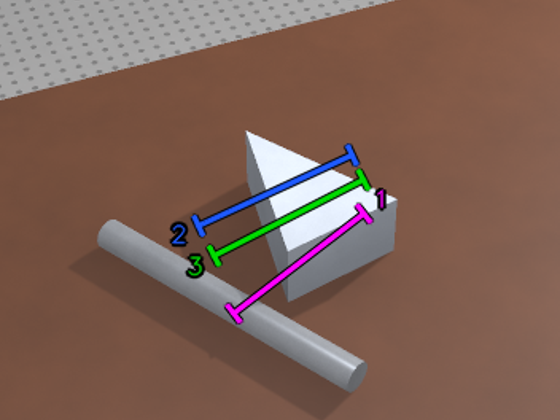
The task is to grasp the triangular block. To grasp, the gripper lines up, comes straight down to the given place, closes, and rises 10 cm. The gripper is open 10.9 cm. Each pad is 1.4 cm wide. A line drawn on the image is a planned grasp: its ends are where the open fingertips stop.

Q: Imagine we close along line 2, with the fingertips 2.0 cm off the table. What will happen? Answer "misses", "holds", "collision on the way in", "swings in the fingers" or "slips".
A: holds
